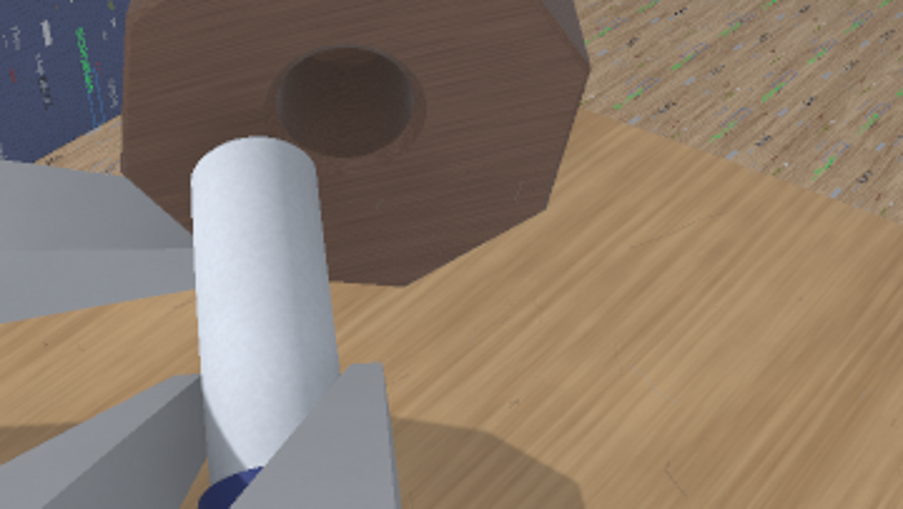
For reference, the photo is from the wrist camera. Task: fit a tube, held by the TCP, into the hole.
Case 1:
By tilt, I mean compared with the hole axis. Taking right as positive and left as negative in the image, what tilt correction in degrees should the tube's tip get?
6°

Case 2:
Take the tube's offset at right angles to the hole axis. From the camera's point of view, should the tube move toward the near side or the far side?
Toward the near side.

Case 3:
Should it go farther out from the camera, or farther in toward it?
Farther in toward the camera, 8.1 mm.

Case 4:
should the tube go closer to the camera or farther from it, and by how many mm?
closer to the camera, 8.1 mm

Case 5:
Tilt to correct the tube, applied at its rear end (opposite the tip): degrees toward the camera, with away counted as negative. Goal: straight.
12°

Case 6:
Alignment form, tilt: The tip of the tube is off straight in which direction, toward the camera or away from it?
The tip is off straight by 12° toward the camera.

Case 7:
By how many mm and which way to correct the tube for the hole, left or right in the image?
12.2 mm right

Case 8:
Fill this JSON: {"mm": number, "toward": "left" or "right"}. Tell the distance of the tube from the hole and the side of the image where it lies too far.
{"mm": 12.2, "toward": "left"}

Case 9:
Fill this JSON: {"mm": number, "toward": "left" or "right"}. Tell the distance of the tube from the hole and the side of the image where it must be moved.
{"mm": 12.2, "toward": "right"}
